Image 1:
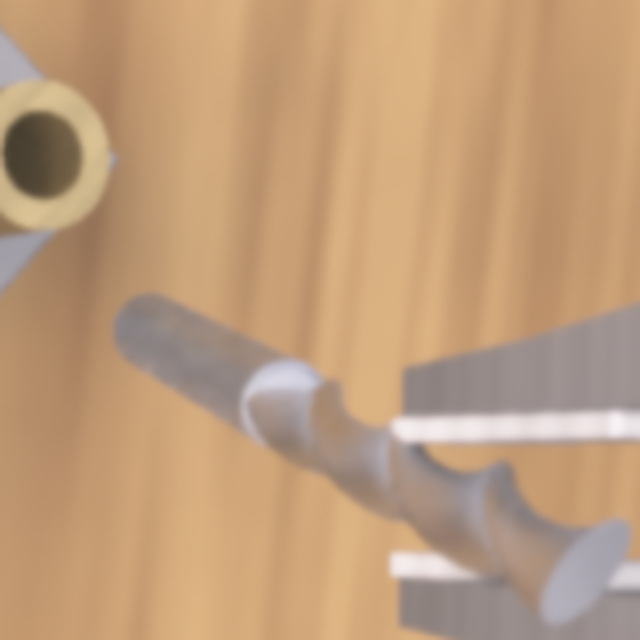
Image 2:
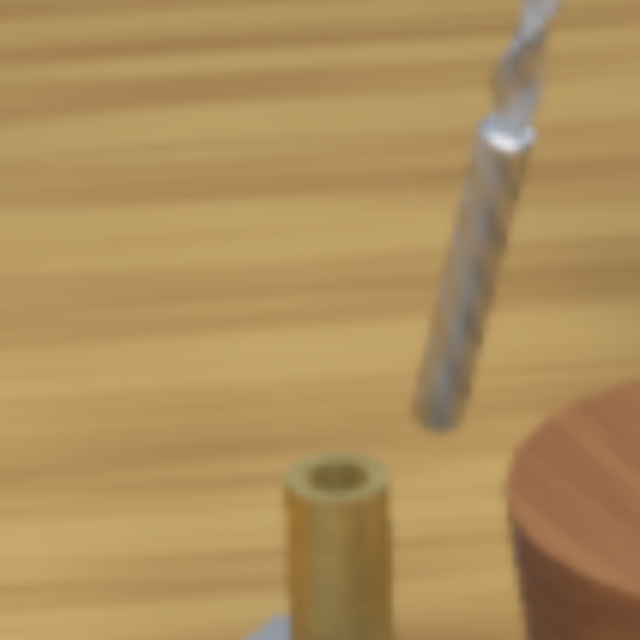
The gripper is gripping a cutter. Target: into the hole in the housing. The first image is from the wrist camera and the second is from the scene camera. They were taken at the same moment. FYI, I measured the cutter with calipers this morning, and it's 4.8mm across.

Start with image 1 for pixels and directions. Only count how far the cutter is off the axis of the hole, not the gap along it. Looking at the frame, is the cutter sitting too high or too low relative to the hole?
Too low
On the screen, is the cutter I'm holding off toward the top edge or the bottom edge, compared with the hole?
bottom
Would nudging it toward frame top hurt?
No
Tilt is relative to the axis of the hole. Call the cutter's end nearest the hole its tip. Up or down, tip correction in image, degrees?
Down 7°
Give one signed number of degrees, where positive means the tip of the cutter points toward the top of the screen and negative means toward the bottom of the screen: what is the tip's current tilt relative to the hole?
7
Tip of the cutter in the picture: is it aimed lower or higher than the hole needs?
higher
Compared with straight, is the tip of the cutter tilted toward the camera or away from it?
The tip is tilted 15° away from the camera.
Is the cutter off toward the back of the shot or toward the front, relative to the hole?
Toward the back
